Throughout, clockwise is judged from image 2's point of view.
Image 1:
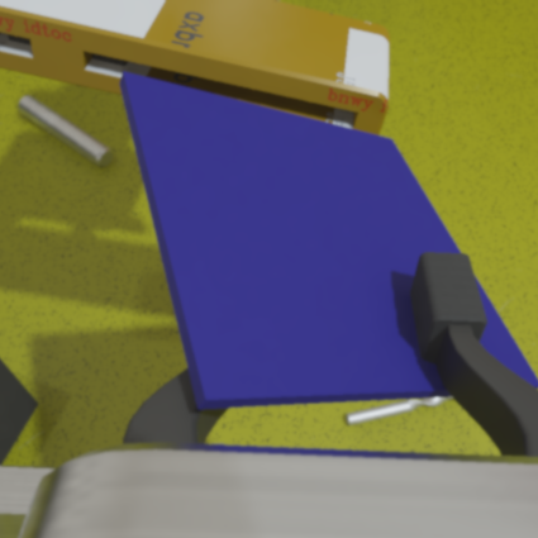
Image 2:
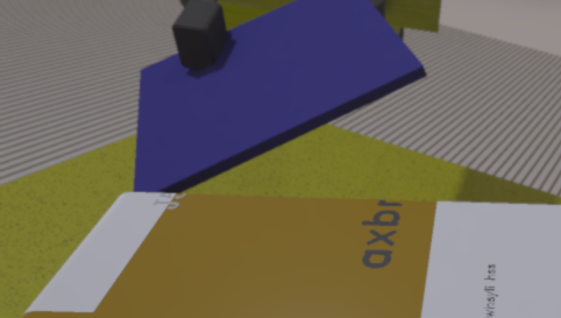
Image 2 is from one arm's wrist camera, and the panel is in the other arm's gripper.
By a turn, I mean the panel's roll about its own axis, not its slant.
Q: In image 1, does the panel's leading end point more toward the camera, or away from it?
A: away
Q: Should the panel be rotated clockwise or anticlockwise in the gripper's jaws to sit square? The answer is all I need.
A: clockwise
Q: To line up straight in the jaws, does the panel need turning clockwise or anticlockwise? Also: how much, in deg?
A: clockwise, 25.7°
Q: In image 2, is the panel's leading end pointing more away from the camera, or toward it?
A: toward
